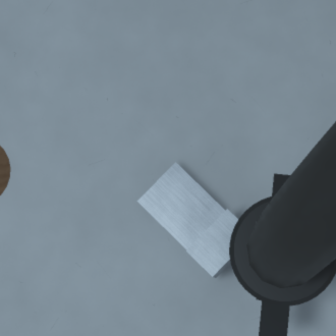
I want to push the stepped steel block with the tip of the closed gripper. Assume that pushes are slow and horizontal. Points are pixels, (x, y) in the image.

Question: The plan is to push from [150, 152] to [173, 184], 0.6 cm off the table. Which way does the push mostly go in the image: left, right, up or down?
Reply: down

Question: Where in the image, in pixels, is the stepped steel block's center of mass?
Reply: [209, 232]

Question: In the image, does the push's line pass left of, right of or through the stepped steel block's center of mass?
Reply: Through it

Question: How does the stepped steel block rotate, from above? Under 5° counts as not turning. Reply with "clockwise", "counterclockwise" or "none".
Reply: none
